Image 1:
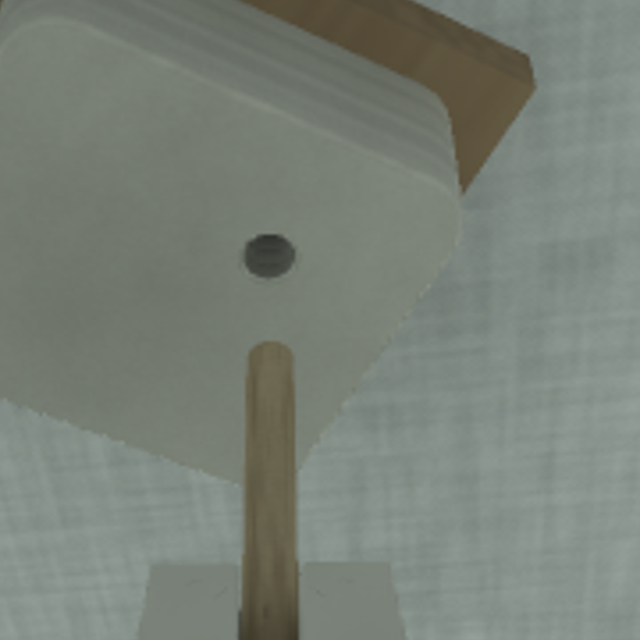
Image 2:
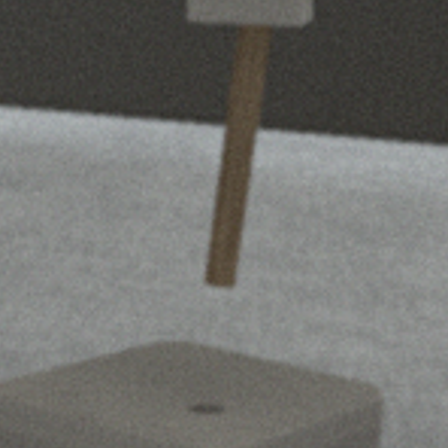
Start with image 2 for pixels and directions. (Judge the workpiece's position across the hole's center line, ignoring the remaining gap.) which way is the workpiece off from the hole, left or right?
right

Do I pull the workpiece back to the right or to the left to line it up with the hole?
left

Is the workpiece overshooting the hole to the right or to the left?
right

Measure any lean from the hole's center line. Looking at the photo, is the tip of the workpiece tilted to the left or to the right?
To the left.
